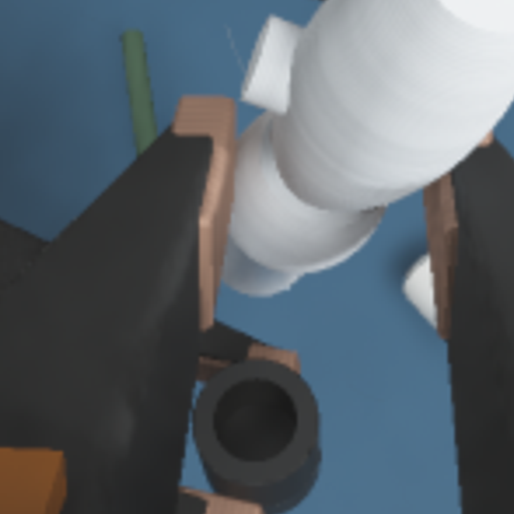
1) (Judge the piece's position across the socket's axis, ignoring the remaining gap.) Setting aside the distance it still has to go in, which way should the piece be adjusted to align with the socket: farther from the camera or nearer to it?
Nearer

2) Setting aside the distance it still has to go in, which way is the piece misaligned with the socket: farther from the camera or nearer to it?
Farther

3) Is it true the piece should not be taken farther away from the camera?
Yes

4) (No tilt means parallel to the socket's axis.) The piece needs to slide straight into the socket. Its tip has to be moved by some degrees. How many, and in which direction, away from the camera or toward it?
10 degrees, toward the camera.

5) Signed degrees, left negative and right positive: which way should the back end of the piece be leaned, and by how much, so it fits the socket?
-17°

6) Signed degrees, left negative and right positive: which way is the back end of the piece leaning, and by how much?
+17°

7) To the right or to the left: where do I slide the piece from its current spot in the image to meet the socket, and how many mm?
To the left, 4.3 mm

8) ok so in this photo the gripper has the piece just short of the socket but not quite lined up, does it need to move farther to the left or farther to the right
farther to the left
